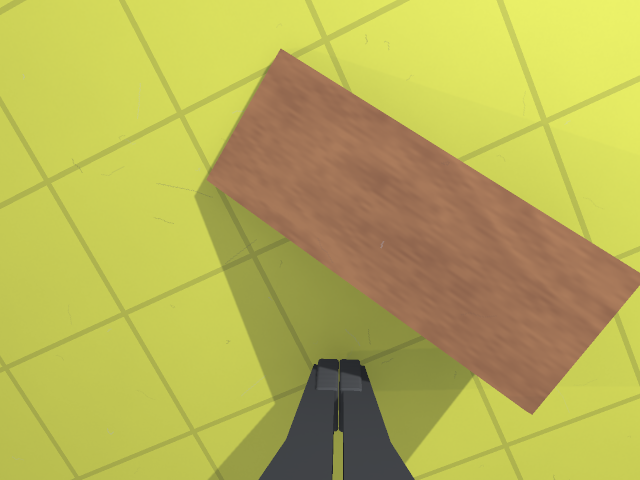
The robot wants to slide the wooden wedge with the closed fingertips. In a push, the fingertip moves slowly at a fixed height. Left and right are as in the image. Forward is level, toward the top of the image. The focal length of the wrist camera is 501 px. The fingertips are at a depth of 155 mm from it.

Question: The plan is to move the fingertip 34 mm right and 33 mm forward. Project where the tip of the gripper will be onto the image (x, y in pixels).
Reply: [455, 278]

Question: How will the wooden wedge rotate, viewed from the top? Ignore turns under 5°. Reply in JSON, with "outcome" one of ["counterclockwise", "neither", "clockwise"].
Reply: {"outcome": "counterclockwise"}

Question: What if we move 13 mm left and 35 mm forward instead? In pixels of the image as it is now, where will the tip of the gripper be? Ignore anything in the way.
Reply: [297, 268]

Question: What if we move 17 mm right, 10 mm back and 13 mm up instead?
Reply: [396, 435]

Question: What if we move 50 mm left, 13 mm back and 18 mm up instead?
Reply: [160, 447]
